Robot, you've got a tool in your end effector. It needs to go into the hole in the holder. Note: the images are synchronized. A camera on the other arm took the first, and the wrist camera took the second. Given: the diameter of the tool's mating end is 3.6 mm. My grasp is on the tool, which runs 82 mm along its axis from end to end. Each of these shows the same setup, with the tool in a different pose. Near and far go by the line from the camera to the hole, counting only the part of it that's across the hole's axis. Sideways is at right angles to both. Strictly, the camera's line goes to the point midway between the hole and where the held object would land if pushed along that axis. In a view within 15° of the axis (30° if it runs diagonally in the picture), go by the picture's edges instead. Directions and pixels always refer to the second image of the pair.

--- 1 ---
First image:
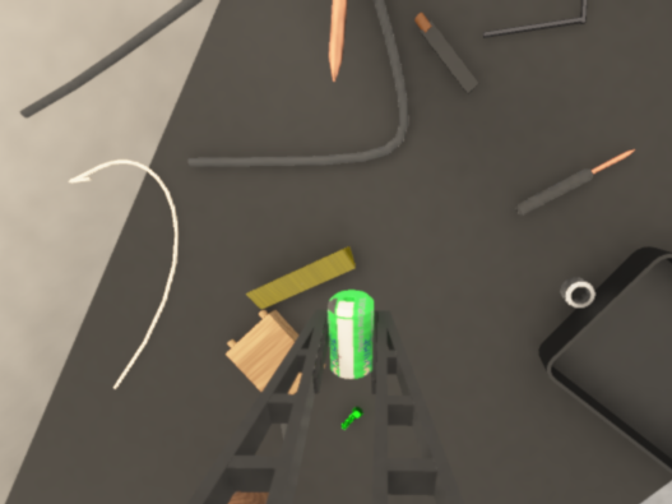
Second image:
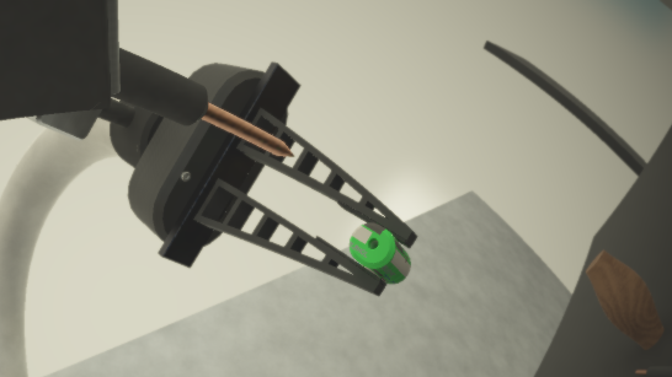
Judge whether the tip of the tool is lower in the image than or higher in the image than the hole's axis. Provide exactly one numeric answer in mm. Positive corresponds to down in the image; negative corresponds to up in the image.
-1.0
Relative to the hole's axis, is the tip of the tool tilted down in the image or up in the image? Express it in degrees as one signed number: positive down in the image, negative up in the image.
-1.3
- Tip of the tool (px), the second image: [293, 156]

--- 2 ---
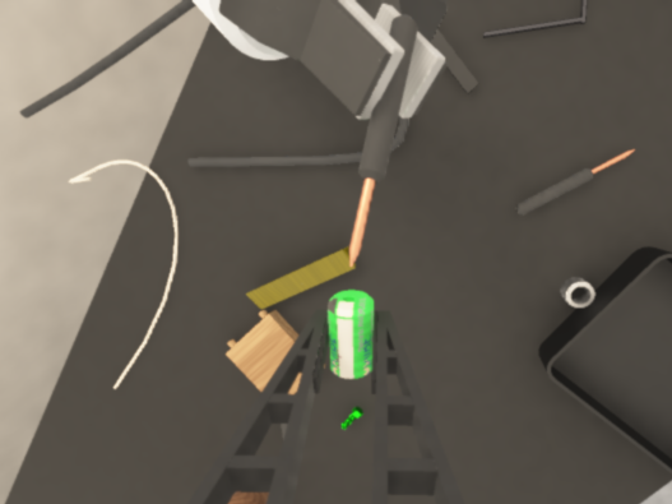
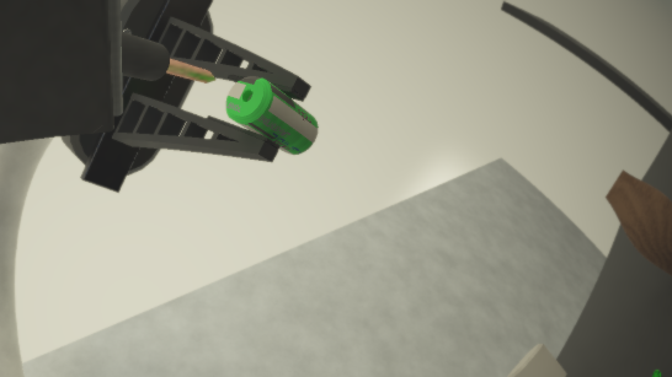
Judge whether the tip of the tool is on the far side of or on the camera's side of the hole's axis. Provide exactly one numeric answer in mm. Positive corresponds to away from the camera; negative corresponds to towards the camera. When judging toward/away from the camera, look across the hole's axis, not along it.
0.5
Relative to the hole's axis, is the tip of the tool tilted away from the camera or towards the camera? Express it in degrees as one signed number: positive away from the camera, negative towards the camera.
29.2
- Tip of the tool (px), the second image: [215, 79]

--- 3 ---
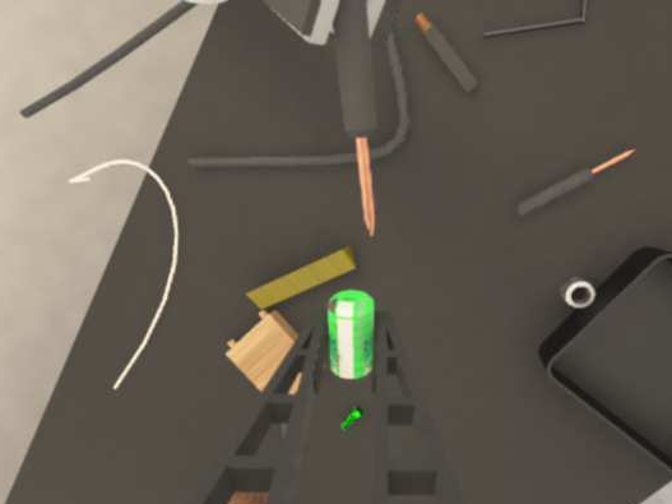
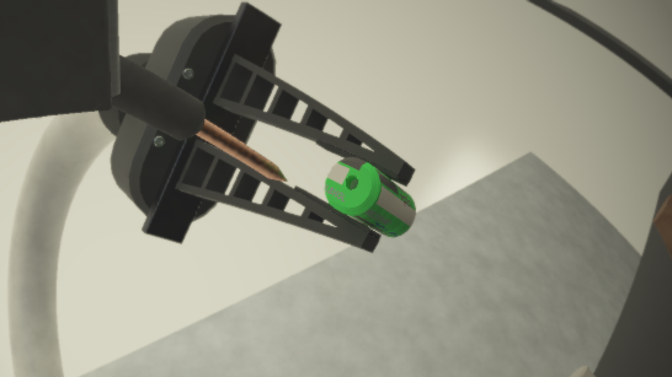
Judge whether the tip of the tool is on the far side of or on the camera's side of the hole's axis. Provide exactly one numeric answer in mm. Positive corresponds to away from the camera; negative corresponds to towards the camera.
0.2
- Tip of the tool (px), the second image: [286, 181]

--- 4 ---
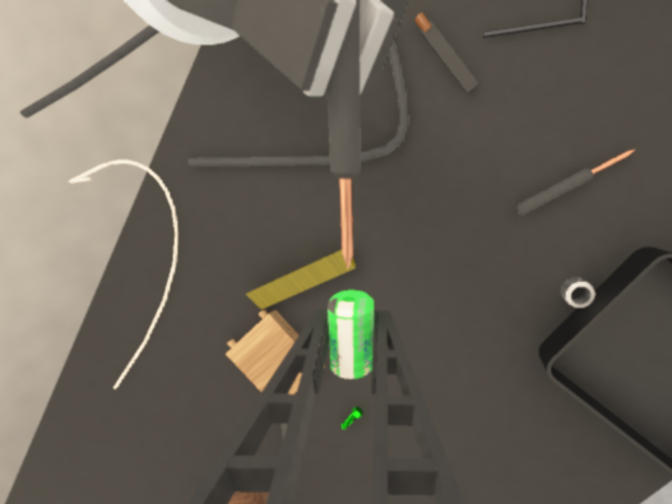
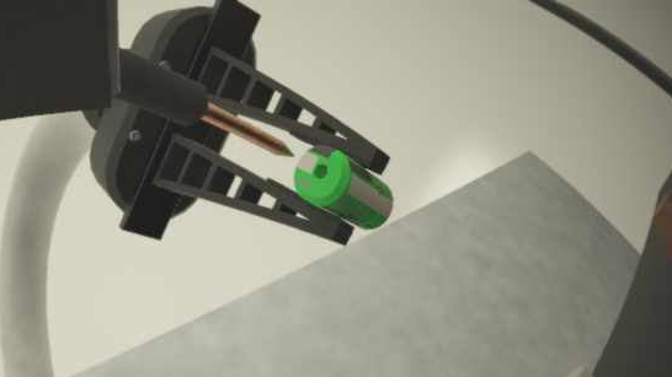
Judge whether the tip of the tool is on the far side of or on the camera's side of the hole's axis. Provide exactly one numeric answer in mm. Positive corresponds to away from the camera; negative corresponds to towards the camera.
0.0
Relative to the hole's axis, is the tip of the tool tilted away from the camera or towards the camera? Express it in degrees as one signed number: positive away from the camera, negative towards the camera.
0.0
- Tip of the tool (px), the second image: [293, 156]

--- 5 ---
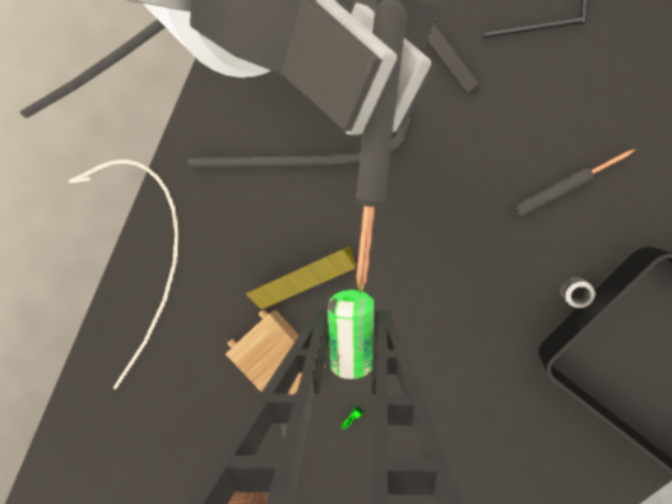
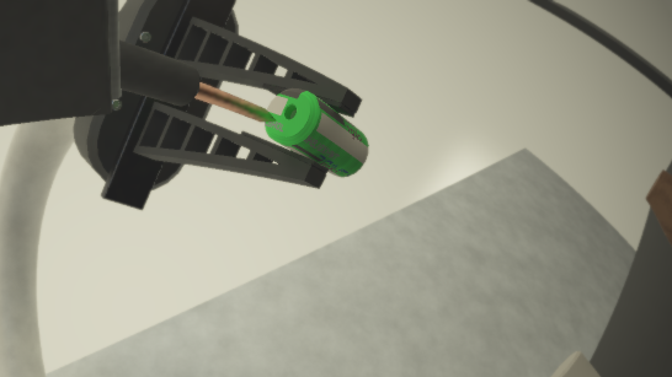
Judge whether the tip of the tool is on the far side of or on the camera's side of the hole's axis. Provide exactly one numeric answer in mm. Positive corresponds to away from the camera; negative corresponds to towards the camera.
0.3
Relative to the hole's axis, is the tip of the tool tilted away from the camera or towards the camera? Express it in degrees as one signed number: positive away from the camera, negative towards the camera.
9.6
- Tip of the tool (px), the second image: [275, 120]
